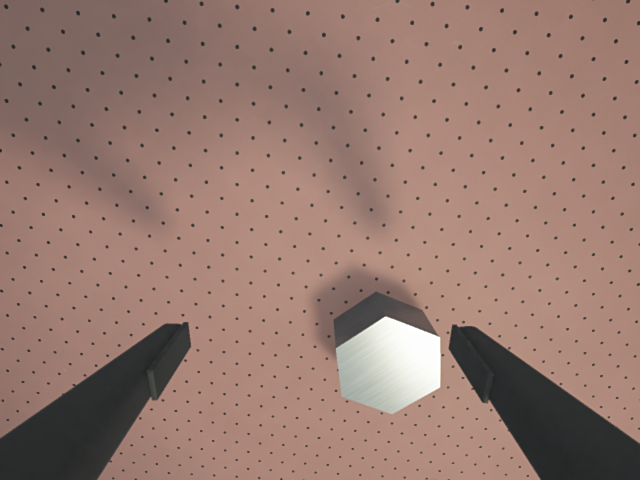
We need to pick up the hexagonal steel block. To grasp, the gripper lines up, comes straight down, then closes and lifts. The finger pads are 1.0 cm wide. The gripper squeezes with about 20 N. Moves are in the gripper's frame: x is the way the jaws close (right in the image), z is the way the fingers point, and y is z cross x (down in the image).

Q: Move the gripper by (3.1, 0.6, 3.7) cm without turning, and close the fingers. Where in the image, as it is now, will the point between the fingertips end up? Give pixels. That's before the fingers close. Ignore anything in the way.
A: (388, 299)

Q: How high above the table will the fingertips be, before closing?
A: 0.8 cm

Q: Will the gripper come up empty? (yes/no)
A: yes

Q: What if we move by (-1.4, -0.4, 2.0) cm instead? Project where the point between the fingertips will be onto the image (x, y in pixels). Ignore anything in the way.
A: (284, 297)

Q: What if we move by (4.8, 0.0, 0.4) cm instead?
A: (458, 329)

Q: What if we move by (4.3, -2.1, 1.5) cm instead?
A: (441, 261)

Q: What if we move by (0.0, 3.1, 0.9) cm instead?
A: (318, 389)

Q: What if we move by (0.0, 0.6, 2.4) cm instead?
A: (319, 315)

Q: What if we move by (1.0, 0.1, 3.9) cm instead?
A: (342, 287)

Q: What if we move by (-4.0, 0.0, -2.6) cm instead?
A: (163, 392)
